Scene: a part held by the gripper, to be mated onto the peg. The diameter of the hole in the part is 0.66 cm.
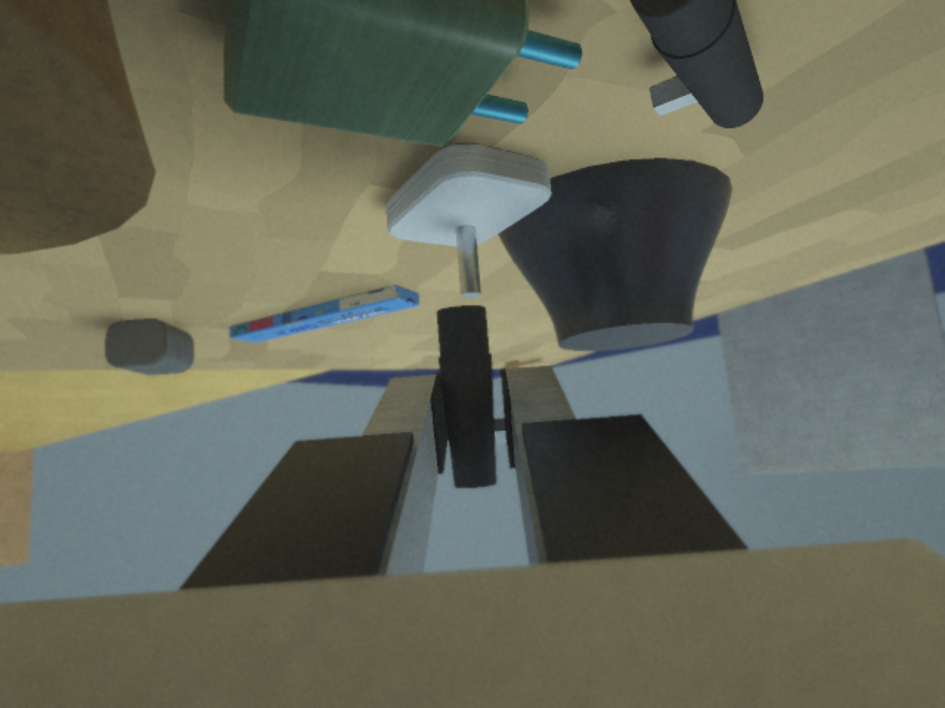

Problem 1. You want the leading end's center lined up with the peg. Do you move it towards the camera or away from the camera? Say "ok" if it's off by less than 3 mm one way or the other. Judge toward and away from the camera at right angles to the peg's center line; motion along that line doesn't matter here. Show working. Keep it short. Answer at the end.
Leading end at [461, 309], peg at [470, 295]
Gap along the axis ≈ 8.5 mm
Pushed straight on, it lands at [458, 278]
Its miss has a component of 18.1 px towards the camera
Scale that way ≈ 1.0 px/mm
Offset = 18.1 / 1.0 = 18.1 mm
Answer: away
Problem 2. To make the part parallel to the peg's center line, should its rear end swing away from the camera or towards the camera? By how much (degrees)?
6° towards
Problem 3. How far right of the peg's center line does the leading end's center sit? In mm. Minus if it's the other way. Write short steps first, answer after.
Leading end at [461, 309], peg at [470, 295]
Gap along the axis ≈ 8.5 mm
Pushed straight on, it lands at [458, 278]
Its miss has a component of 10.8 px left
Scale that way ≈ 3.58 px/mm
Offset = 10.8 / 3.58 = 3.0 mm
Answer: -3.0
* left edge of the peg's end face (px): [460, 296]
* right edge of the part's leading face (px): [485, 307]
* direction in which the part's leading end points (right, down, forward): [-0.08, -0.99, 0.07]
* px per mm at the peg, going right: 3.4
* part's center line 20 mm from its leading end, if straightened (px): [466, 384]
